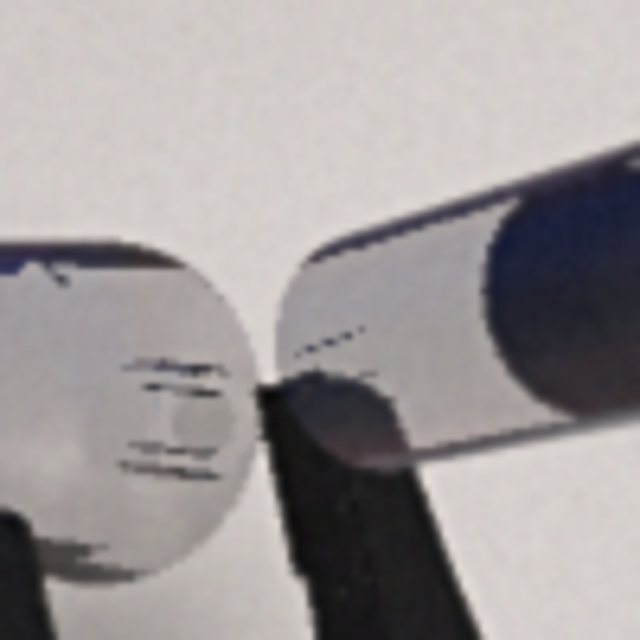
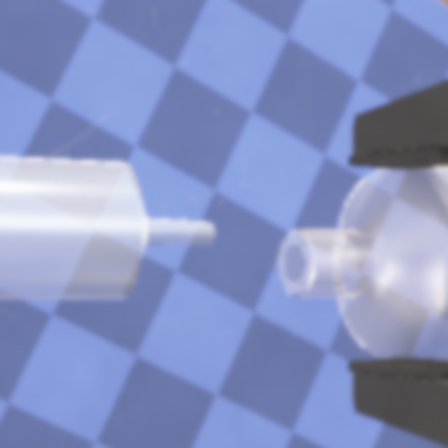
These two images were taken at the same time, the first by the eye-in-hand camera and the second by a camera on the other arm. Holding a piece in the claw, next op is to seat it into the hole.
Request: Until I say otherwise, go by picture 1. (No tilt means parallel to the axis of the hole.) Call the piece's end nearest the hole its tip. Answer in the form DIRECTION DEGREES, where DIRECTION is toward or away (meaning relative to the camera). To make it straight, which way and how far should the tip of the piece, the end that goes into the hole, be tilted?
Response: toward 3
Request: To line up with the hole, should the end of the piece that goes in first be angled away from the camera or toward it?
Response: toward
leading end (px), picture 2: [210, 233]
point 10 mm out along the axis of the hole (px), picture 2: [231, 263]
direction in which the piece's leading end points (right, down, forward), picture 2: [0.90, 0.01, 0.43]
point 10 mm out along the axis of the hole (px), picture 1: [265, 429]
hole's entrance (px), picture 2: [294, 263]
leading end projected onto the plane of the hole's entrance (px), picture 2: [280, 234]
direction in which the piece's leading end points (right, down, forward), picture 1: [-0.58, 0.15, 0.80]
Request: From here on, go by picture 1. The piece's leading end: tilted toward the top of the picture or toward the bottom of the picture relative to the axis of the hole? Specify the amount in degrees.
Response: 8° down
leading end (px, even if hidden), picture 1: [306, 368]
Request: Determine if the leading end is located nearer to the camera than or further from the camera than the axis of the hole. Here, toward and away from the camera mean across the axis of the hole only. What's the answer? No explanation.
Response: further
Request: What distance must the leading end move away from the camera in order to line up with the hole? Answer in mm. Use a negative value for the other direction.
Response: -2.4
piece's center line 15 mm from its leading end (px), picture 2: [101, 230]
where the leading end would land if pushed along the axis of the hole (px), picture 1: [237, 363]
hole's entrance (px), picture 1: [204, 423]
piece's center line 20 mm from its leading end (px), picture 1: [436, 336]
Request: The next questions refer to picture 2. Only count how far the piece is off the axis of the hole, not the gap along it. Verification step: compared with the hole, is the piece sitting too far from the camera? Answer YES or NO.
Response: YES
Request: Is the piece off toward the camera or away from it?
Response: away
